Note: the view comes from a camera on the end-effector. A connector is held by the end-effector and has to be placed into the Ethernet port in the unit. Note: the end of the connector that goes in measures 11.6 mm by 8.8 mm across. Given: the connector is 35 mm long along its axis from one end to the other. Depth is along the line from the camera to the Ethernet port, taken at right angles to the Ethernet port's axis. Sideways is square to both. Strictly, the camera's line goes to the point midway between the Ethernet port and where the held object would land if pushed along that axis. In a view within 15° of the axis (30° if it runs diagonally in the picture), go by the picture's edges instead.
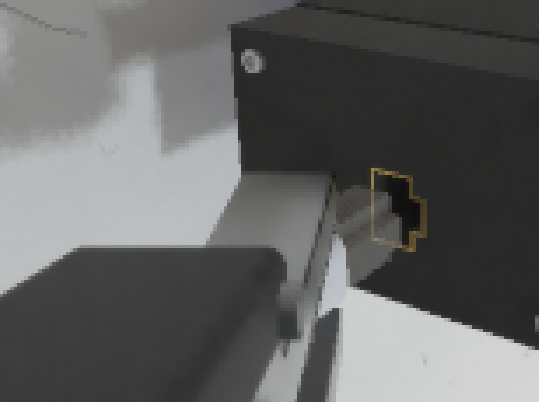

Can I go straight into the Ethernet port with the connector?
Yes. It's lined up and straight, so push it straight in.
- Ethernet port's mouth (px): (392, 209)
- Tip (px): (373, 221)
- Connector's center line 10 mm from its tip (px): (336, 245)
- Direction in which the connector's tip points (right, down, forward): [0.53, -0.30, 0.80]
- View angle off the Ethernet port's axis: 42°
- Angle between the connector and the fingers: 32°
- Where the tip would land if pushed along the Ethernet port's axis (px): (392, 209)
